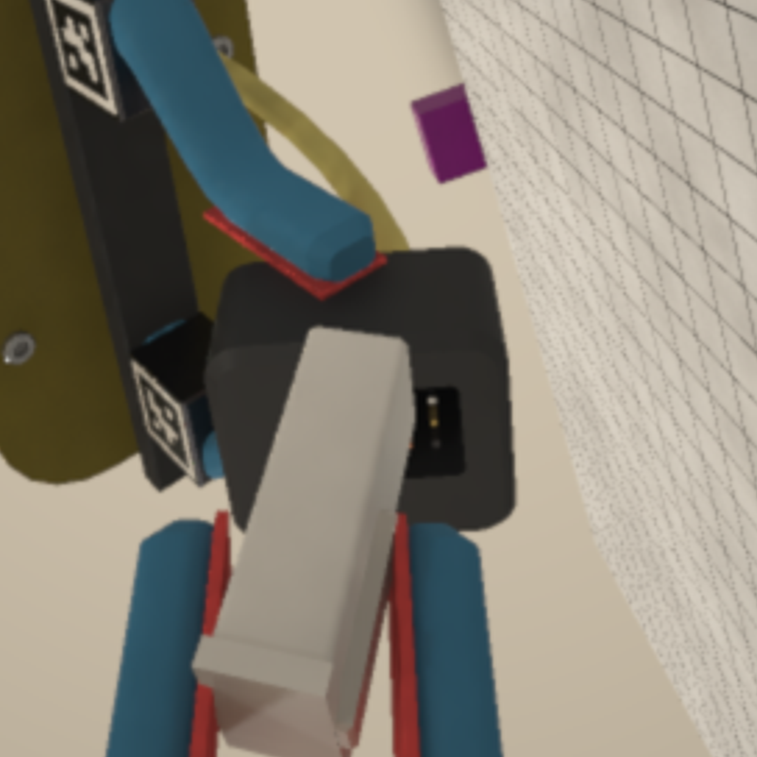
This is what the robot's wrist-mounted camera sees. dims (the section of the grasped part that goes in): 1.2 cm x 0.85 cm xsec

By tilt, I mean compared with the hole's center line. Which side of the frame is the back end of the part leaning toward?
Left
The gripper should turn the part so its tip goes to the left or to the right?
So the tip goes to the left.
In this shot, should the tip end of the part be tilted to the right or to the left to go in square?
It should be tilted to the left.
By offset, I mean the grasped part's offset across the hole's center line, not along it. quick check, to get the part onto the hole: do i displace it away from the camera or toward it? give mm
away from the camera, 19.3 mm
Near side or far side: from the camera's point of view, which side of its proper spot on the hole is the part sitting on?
Near side
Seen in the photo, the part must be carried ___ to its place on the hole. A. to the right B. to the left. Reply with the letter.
A
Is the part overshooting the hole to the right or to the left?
left
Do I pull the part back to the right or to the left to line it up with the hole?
right
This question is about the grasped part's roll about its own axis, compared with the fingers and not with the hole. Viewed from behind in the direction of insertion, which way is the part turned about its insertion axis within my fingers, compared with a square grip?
Anticlockwise
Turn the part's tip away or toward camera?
away
